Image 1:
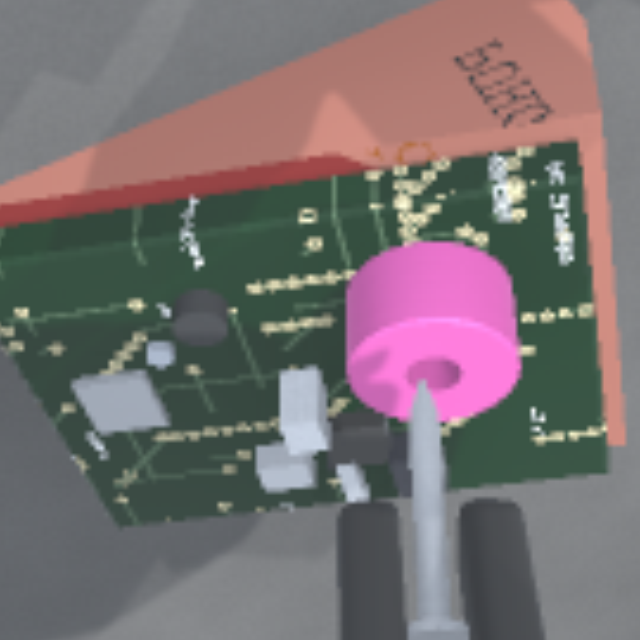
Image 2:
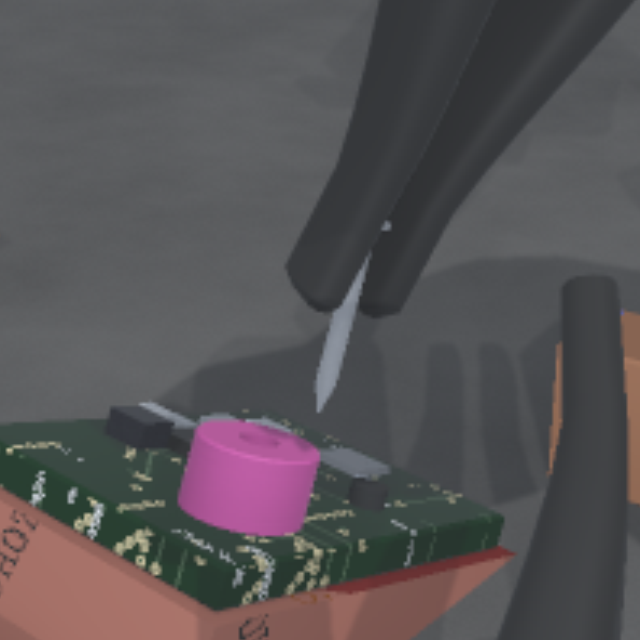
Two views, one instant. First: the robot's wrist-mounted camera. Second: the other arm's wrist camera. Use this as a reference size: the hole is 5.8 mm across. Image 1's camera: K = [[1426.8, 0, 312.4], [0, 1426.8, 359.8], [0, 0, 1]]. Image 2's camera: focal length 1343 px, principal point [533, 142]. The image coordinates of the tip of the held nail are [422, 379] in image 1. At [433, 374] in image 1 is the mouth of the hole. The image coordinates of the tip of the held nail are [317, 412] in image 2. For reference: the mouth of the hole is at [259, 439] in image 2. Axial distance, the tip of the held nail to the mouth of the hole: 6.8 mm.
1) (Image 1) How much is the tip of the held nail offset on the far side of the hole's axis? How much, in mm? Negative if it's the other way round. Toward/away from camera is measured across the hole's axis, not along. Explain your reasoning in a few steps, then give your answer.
Image 1: tip at [422, 379], hole at [433, 374]
Image 2: tip at [317, 412], hole at [259, 439]
Let g be the gap along the axis, d the offset away from image 1's camera, and s the offset to the right in image 1
s ≈ -1.2 mm
In image 1 it looks 0.4 mm out along the axis: 0.8 g + 0.6 d = 0.4
In image 2 it looks 6.7 mm across the axis (right is positive): -0.69 d - 0.72 s = 6.7
Solving: g = 6.8 mm, d = -8.5 mm
So: -8.5
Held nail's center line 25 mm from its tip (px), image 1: [434, 618]
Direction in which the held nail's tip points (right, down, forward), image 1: [0.00, -0.79, 0.61]
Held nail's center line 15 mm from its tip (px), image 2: [346, 306]
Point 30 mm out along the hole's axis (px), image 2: [314, 232]
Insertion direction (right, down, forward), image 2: [-0.26, 0.97, 0.00]
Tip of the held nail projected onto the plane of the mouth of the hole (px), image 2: [305, 460]
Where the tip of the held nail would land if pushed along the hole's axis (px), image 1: [418, 323]
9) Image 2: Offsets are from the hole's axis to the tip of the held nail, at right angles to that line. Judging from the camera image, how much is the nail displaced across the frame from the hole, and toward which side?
6.8 mm toward the right
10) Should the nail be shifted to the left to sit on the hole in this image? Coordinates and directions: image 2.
Yes
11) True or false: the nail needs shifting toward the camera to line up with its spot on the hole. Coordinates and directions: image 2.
False
